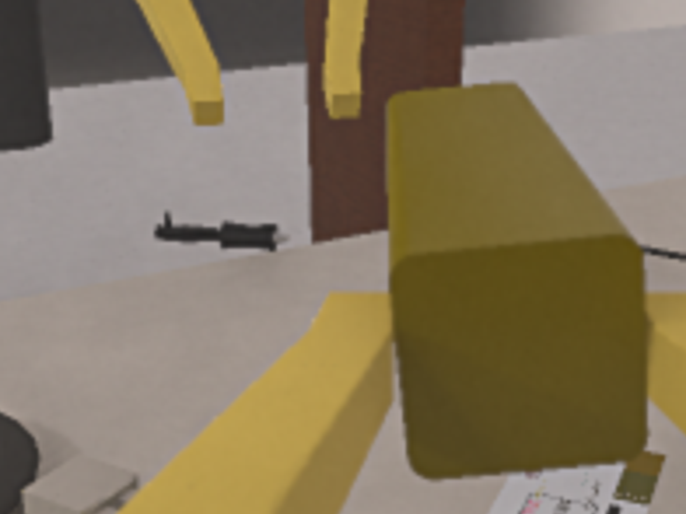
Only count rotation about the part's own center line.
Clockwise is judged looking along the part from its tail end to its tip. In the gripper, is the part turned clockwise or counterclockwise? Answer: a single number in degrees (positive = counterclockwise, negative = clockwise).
6

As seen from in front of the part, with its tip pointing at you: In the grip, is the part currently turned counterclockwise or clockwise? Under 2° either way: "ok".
Clockwise

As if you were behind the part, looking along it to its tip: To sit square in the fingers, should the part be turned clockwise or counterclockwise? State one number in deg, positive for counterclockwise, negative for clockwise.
-6
